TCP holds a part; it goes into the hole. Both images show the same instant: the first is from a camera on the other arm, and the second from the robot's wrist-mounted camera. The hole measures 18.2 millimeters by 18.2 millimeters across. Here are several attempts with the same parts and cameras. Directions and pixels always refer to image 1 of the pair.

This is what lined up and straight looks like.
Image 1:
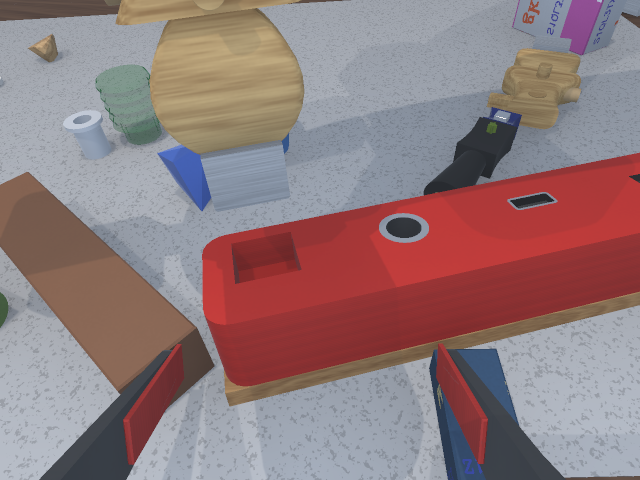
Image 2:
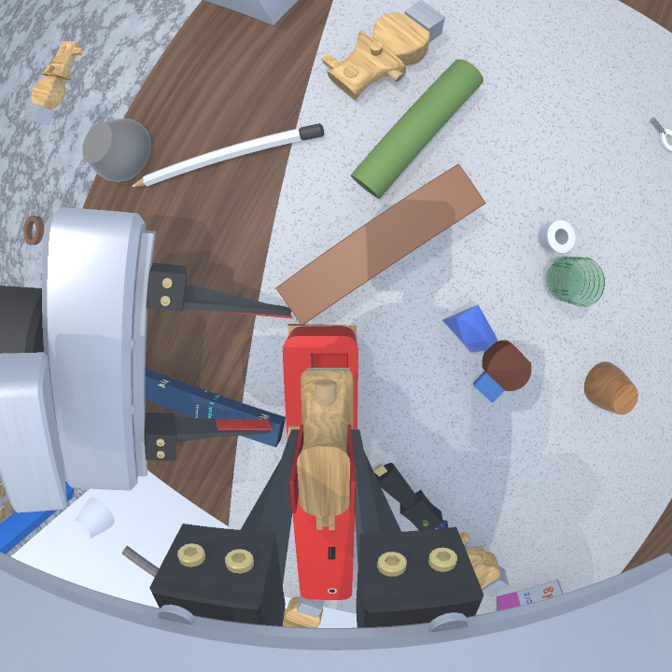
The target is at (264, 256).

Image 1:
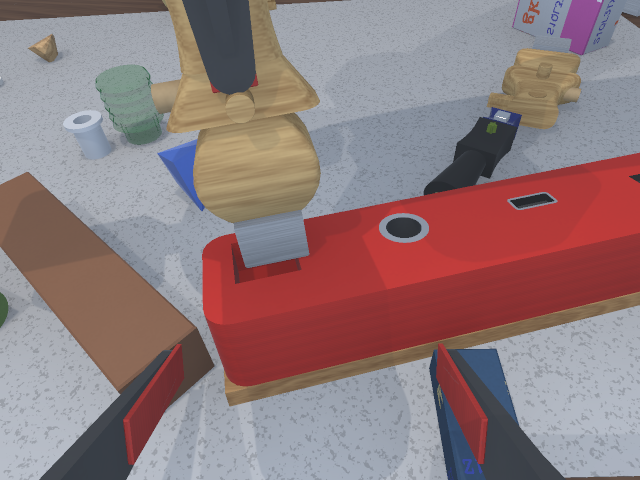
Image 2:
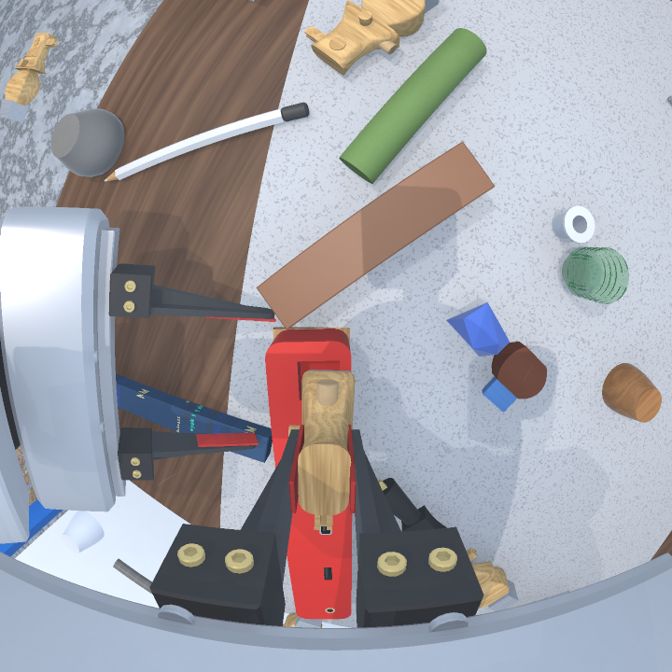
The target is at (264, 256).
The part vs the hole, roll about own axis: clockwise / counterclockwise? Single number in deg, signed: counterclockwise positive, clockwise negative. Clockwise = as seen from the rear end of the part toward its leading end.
-3.0
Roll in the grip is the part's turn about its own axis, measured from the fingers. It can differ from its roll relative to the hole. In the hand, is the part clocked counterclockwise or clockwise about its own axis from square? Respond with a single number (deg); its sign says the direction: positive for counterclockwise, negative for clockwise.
-2.0
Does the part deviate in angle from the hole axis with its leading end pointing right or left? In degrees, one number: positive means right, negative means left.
2.1
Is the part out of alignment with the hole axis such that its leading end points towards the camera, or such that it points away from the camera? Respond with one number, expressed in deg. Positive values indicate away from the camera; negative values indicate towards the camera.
0.0
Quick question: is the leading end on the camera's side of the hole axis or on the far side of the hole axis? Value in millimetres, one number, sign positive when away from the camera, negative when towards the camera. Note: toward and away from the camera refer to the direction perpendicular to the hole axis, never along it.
4
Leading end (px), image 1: (275, 243)
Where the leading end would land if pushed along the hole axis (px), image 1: (275, 244)

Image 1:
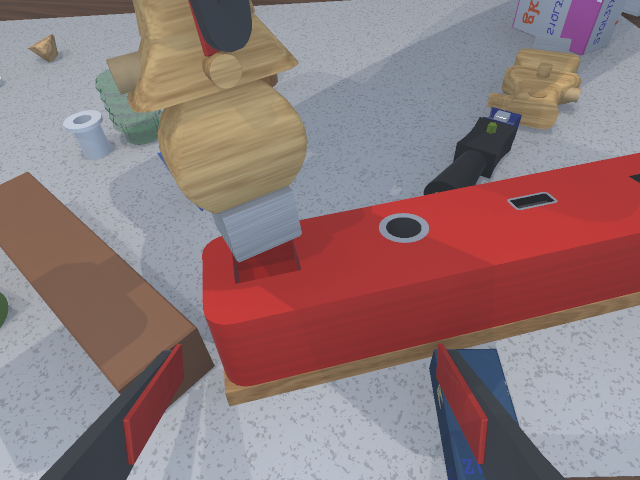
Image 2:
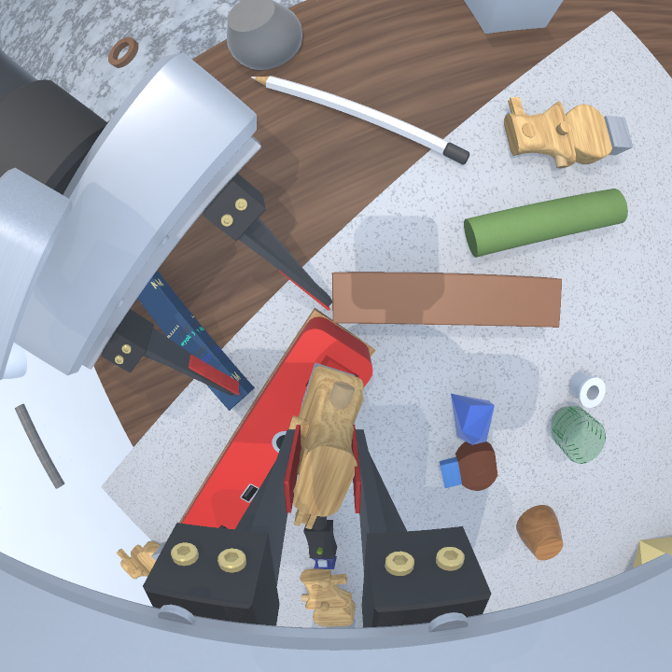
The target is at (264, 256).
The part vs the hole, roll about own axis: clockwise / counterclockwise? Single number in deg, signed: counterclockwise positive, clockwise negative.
15.2
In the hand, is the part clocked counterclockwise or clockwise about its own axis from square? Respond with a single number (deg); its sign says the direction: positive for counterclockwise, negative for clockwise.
-18.7
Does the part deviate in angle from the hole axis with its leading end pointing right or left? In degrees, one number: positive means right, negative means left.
3.2
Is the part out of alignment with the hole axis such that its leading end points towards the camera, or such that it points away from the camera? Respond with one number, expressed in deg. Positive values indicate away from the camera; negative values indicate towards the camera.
0.4
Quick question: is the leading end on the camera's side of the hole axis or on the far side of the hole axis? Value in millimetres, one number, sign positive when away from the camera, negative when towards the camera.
-2
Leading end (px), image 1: (258, 232)
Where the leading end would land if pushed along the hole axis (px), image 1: (264, 259)

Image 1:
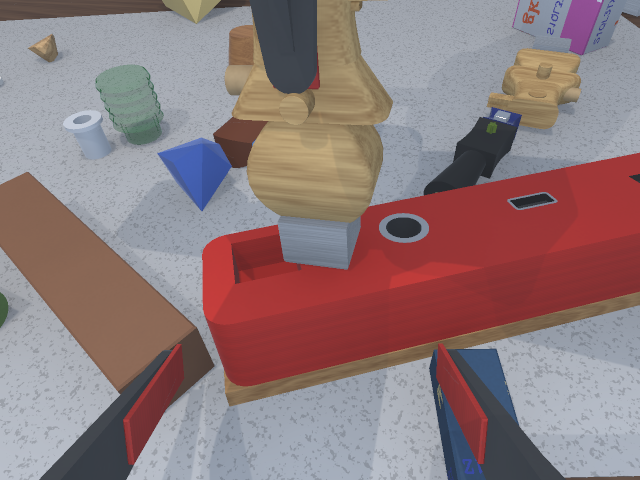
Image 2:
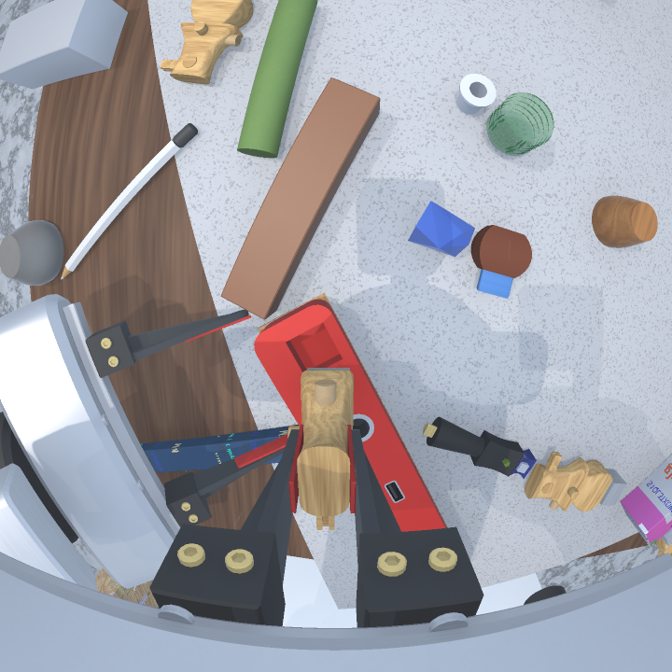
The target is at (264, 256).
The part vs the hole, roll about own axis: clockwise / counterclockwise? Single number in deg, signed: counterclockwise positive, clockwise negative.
-27.6
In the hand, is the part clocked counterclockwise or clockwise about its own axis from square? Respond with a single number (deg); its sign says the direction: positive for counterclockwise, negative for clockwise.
0.0
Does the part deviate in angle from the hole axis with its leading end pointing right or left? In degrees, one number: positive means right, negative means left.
-0.3
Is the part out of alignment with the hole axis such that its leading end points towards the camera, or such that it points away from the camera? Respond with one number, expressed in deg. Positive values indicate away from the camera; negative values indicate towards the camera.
1.9
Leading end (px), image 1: (323, 245)
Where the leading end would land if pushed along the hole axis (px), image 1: (324, 248)

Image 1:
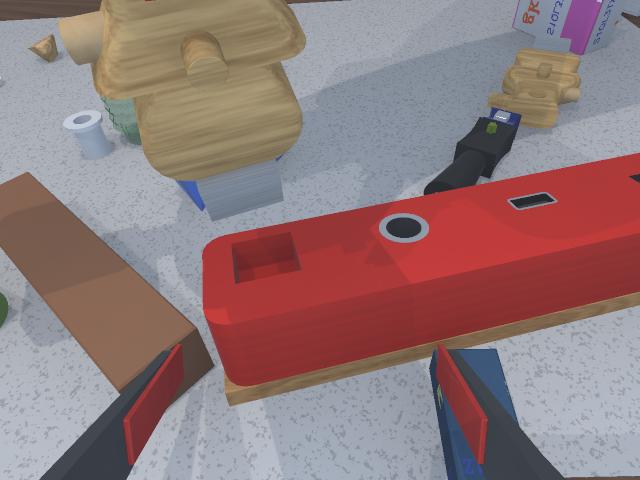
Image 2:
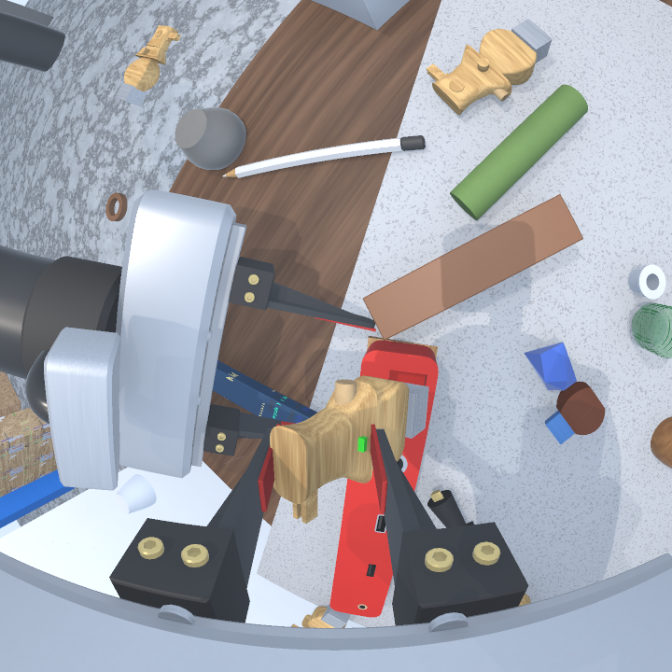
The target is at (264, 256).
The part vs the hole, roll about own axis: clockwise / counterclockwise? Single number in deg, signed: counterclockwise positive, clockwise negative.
5.3
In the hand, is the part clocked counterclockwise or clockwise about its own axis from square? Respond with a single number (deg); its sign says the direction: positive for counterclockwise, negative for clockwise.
-2.1
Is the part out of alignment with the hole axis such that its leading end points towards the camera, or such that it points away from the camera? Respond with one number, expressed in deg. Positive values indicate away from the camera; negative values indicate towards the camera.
25.5
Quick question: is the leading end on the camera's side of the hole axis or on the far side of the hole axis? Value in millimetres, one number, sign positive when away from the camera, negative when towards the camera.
1
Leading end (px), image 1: (239, 183)
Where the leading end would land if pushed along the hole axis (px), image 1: (256, 255)
